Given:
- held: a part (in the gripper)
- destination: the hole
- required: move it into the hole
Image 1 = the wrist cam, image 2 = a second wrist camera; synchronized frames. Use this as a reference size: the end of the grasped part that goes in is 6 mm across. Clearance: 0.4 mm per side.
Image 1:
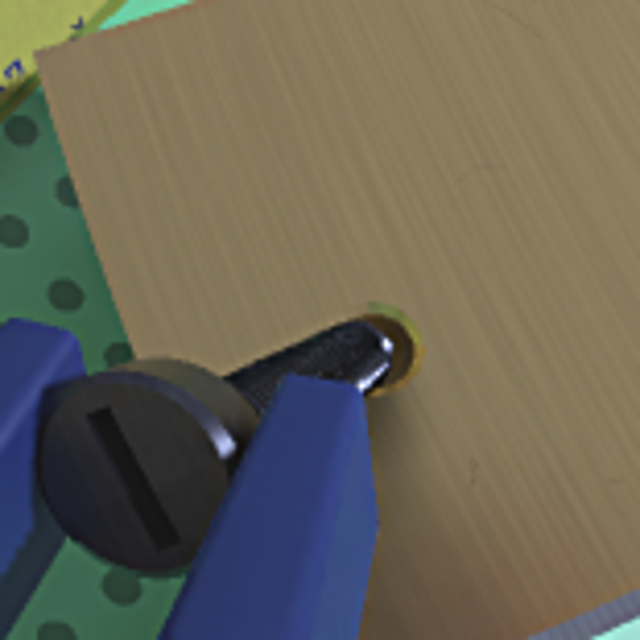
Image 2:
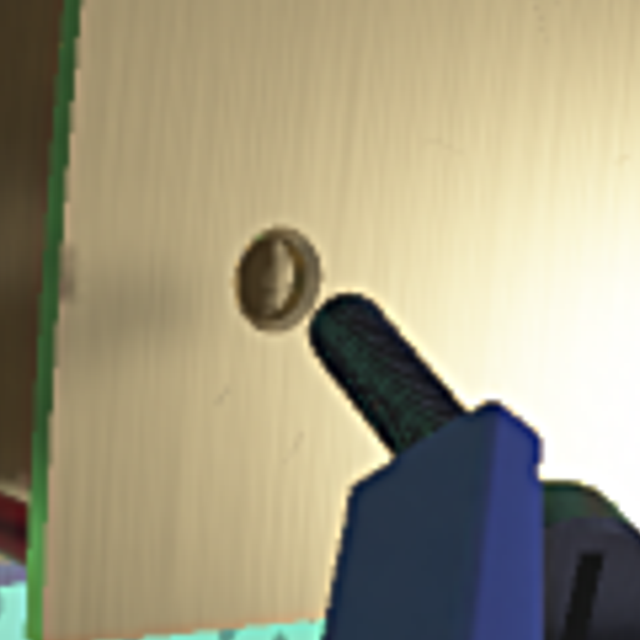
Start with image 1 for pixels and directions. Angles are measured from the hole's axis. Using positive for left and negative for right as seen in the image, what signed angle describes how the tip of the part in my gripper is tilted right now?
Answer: -9°

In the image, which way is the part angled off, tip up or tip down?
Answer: Tip up

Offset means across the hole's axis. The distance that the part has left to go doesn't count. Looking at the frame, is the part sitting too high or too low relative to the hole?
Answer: Too low

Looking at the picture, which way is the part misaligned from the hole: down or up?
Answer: Down

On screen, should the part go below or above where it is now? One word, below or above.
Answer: above
